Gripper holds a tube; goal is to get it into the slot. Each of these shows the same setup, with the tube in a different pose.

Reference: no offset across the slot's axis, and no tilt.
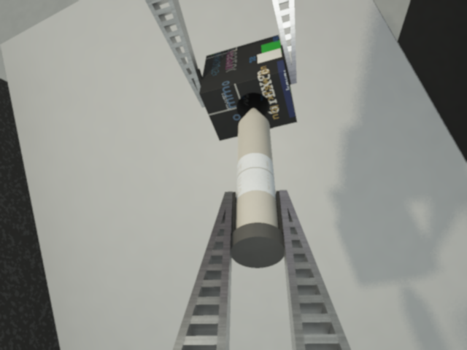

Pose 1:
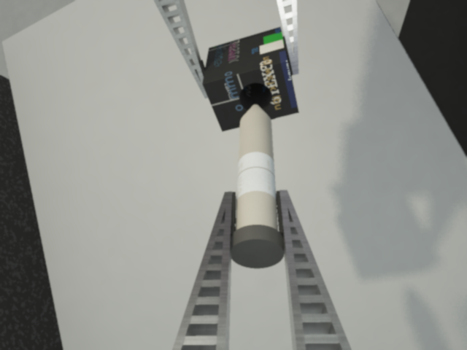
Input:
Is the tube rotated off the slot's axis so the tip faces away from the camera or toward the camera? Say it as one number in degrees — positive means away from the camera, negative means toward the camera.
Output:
-2.1

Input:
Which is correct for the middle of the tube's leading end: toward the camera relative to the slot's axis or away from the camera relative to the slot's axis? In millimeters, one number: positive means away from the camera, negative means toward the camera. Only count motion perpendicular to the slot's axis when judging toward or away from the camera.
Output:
+0.3

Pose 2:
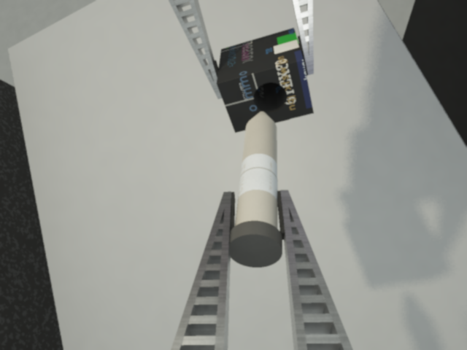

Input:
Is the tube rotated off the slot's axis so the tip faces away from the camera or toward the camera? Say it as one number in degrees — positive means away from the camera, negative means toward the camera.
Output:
+0.5

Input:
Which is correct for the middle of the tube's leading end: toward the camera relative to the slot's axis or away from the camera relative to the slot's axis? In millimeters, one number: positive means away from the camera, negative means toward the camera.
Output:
+6.5

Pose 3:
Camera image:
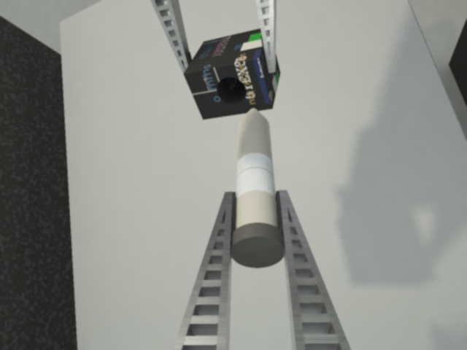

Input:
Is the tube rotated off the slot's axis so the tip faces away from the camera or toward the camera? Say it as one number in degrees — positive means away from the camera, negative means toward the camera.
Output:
+3.7

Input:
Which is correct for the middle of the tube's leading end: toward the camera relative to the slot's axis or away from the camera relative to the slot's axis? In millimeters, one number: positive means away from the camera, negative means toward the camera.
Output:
-7.9

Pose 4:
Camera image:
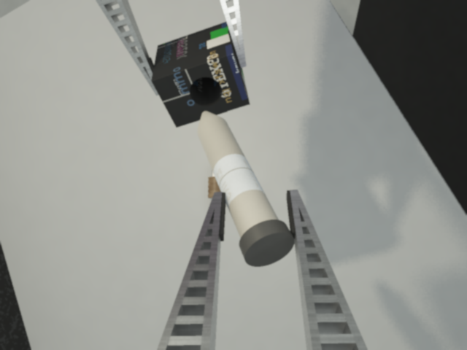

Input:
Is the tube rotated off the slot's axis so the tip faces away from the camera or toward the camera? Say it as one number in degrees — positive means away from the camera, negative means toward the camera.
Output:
0.0

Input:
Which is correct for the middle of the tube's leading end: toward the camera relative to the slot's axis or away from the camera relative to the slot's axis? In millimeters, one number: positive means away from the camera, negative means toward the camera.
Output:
+3.4
